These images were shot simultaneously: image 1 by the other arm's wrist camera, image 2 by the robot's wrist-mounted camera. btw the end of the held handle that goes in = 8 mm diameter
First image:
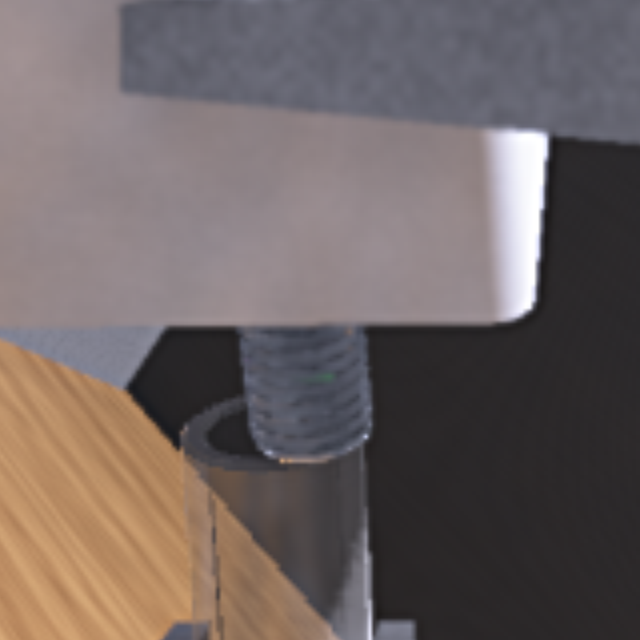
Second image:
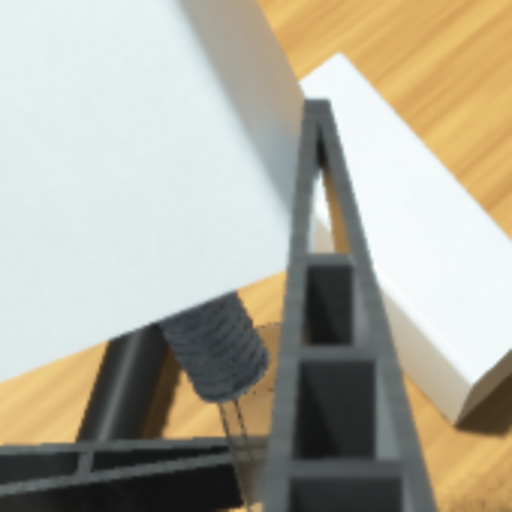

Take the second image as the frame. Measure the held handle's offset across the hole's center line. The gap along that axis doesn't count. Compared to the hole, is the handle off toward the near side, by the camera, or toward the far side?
Toward the near side, 2.6 mm.
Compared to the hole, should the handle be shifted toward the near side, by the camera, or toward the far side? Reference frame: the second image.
Toward the far side, 2.6 mm.
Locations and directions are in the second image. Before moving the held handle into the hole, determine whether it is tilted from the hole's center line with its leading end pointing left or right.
right
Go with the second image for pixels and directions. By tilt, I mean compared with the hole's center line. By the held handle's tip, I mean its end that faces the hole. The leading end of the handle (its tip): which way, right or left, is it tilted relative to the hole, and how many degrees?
Right, 11°
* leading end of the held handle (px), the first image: (312, 429)
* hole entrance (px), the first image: (271, 426)
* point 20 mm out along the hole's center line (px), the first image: (255, 136)
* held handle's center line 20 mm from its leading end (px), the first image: (284, 157)
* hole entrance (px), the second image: (268, 359)
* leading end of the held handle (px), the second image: (233, 375)
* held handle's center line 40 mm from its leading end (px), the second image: (52, 31)
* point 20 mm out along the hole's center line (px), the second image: (223, 185)
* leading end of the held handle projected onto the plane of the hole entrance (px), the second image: (236, 386)
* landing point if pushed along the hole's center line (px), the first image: (313, 446)
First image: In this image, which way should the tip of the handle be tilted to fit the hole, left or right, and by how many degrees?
Left, 3 degrees
